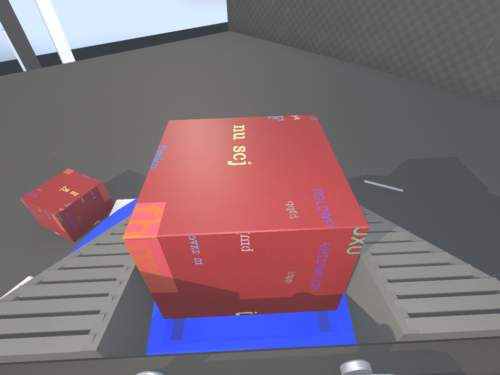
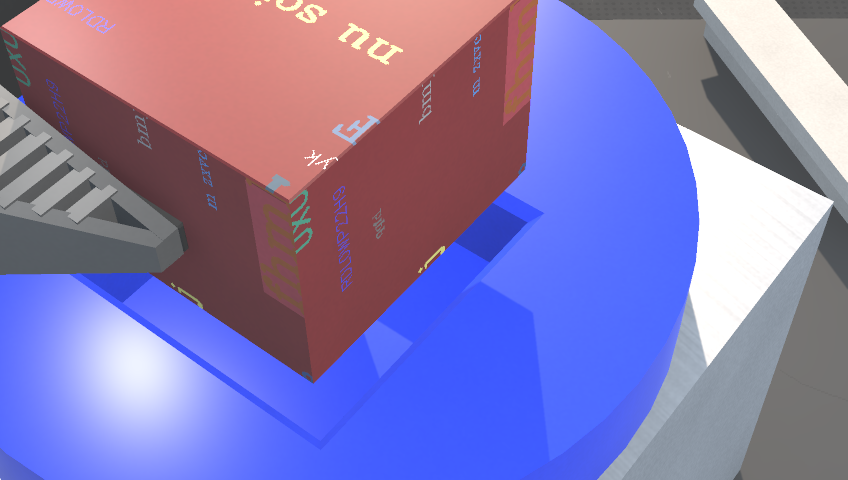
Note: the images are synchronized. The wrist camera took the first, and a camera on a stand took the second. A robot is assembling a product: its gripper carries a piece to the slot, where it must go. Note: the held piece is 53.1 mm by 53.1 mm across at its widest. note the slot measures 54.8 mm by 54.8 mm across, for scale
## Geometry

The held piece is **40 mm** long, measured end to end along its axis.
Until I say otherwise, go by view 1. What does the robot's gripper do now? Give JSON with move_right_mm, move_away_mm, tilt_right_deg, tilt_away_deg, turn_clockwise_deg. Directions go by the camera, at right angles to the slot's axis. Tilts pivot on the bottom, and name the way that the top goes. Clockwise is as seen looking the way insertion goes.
{"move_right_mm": 0.0, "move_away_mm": -0.1, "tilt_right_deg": 0, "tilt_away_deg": 0, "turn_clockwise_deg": 0}
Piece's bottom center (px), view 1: (248, 245)
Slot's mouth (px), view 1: (248, 262)
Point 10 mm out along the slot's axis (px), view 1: (248, 247)
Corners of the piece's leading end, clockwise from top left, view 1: (187, 200), (304, 194), (336, 310), (164, 319)
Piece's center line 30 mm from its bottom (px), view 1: (245, 185)
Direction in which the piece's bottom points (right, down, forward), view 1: [0.02, 0.75, 0.66]
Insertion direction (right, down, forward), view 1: [0.02, 0.76, 0.65]
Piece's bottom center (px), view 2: (297, 192)
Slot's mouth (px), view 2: (302, 238)
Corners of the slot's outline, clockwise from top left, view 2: (71, 261), (289, 81), (528, 214), (319, 434)
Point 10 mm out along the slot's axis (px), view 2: (297, 198)
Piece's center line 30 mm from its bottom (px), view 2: (279, 53)
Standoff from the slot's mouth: 12 mm
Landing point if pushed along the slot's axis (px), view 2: (303, 238)
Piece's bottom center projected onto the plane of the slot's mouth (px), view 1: (248, 262)
